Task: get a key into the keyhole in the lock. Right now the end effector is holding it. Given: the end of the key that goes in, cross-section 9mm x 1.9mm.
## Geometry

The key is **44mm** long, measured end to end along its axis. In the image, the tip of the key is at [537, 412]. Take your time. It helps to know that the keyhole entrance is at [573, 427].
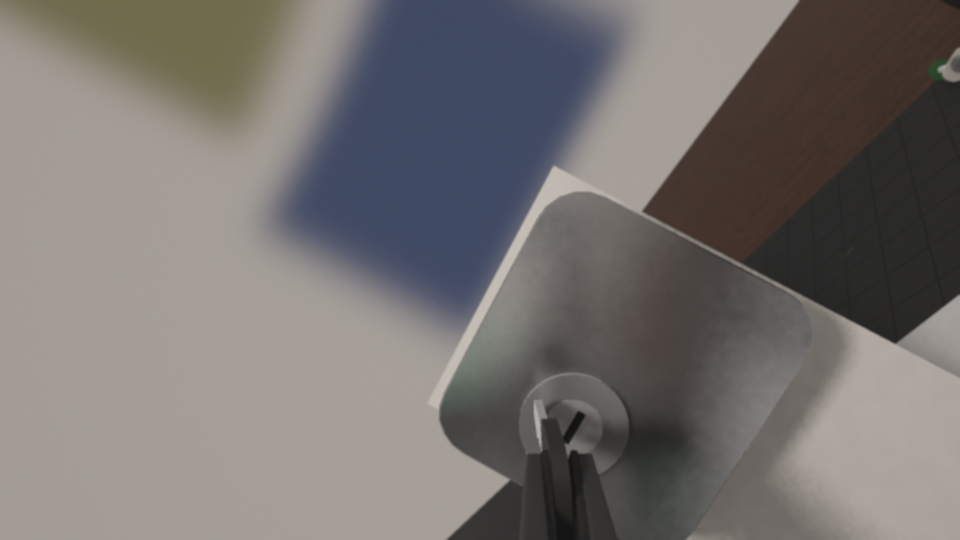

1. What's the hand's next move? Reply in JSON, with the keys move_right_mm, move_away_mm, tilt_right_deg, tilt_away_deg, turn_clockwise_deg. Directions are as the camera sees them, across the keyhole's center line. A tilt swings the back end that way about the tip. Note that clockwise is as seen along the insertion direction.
{"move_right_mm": 8.7, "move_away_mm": 5.7, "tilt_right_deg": -6, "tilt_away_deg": -3, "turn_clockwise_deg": 32}
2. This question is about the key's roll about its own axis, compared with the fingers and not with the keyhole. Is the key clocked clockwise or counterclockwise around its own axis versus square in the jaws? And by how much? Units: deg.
4° counterclockwise
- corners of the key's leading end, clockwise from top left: [533, 407], [541, 406], [541, 416], [534, 417]
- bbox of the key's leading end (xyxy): [533, 406, 541, 417]
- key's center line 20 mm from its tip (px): [547, 449]
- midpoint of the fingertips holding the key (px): [555, 468]
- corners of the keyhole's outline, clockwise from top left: [578, 410], [586, 414], [568, 444], [560, 440]
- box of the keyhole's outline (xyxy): [560, 410, 586, 444]
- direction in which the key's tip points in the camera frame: [0.00, -0.16, 0.99]
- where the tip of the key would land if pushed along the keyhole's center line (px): [537, 408]
